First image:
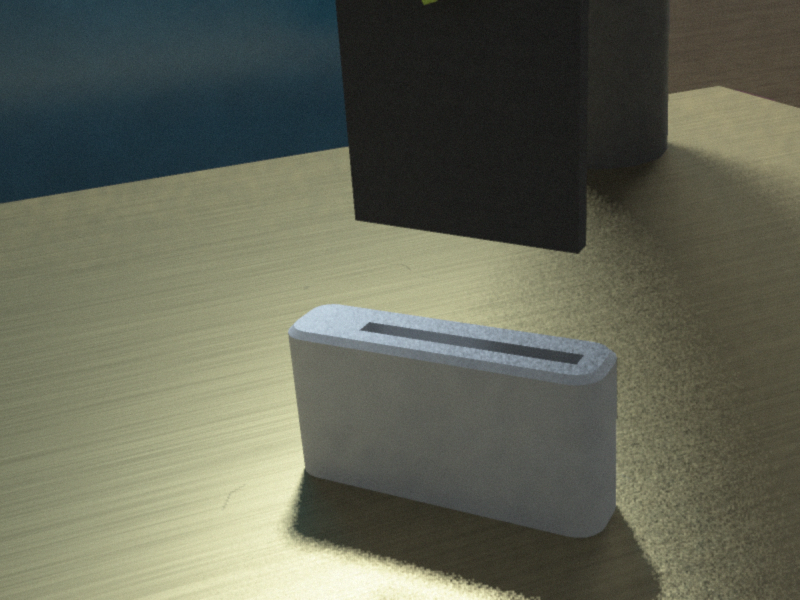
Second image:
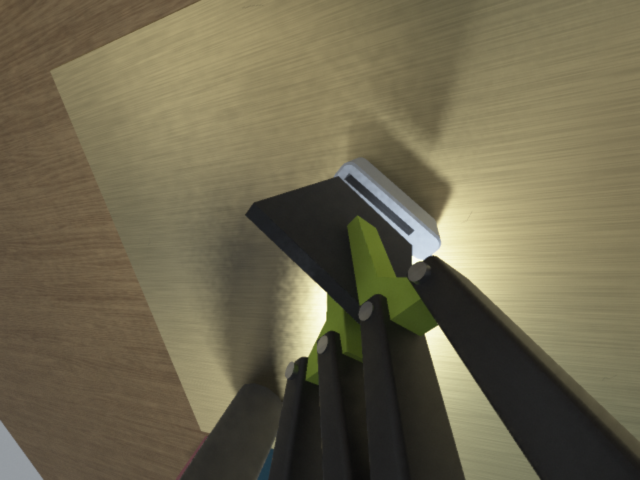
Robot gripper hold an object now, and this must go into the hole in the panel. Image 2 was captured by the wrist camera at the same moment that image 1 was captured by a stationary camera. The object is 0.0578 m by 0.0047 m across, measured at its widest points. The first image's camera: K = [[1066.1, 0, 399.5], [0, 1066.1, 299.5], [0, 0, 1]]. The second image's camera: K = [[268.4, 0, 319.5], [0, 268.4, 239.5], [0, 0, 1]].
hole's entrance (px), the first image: (466, 342)
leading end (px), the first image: (465, 233)
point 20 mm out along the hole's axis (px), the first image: (462, 266)
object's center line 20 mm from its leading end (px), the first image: (461, 151)
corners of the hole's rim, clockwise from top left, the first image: (359, 330), (369, 322), (584, 354), (576, 364)
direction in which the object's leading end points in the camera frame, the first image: [0.07, 0.90, 0.44]
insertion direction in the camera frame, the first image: [0.07, 0.92, 0.39]
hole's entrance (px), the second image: (379, 204)
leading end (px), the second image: (372, 213)
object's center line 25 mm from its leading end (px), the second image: (365, 223)
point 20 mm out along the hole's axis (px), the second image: (375, 212)
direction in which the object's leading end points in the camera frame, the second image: [0.31, -0.29, 0.91]
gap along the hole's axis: 29 mm
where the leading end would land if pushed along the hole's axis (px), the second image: (378, 202)
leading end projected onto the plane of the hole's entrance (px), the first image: (471, 344)
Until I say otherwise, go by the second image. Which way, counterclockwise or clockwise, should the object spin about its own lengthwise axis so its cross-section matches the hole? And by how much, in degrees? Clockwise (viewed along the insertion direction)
1 deg counterclockwise
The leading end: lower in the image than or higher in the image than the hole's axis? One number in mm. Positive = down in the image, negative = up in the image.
-2
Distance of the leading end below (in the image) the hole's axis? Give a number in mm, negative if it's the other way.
-2
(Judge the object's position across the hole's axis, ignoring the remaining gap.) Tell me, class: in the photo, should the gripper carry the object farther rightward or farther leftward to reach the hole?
It should carry it farther rightward.
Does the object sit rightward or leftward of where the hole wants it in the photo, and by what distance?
Leftward, 1 mm
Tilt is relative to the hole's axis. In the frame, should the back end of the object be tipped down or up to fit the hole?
down
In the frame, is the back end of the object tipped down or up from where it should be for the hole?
up
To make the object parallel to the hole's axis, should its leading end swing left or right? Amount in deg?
0 deg
